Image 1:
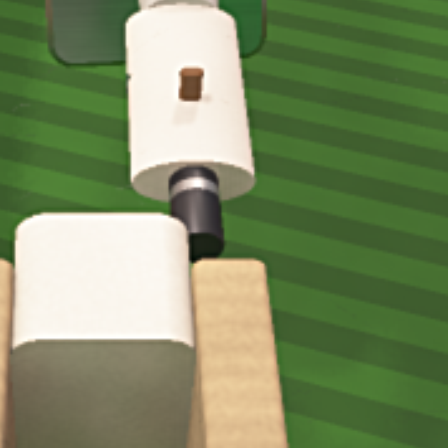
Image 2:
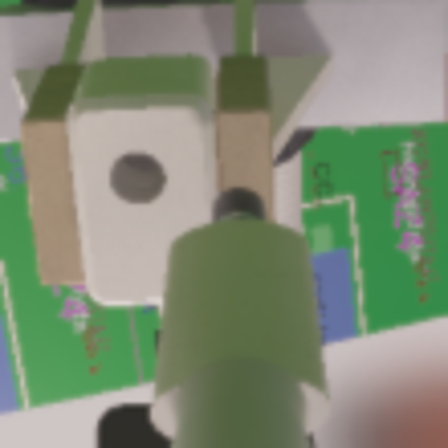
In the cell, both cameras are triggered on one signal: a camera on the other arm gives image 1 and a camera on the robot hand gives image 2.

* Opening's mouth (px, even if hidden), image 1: (94, 312)
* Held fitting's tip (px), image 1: (198, 248)
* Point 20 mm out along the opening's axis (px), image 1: (93, 177)
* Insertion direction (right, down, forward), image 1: [0.00, 0.71, -0.70]
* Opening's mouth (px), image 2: (137, 178)
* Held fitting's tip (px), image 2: (238, 210)
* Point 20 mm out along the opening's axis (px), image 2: (122, 257)
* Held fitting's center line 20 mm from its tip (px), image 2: (239, 300)
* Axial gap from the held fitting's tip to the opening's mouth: 8.6 mm
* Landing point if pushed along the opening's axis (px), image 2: (238, 179)
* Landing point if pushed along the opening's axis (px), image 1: (203, 309)
